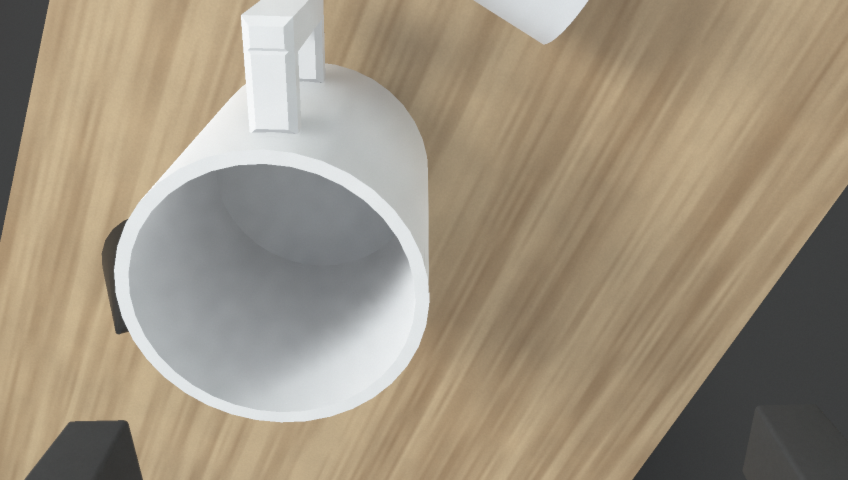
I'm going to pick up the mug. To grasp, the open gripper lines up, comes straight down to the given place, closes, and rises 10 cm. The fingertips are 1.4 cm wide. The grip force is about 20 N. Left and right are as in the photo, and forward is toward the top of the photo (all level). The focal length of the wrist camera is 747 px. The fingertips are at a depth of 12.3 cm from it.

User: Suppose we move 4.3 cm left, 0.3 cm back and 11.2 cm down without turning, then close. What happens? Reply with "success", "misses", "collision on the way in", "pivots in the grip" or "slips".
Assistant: success

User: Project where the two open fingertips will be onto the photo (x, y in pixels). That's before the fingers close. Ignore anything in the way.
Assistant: (125, 205) and (459, 196)
